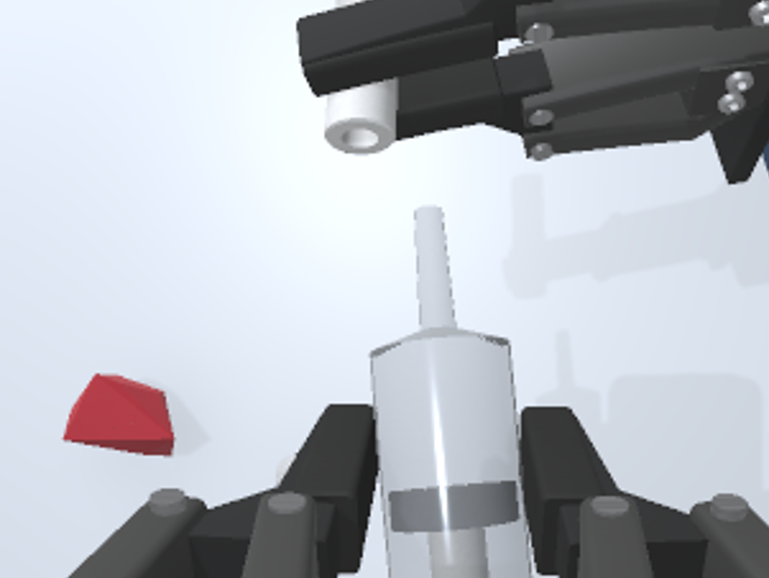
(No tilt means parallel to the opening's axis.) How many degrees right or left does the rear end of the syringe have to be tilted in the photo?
5.1° left.
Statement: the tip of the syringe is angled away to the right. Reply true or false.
false
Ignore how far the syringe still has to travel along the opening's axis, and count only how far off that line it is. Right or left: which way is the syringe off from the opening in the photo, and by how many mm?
Right, 11.8 mm
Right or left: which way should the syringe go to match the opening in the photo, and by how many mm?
Left, 11.8 mm
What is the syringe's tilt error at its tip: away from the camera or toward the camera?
The tip is off by 6.6° toward the camera.
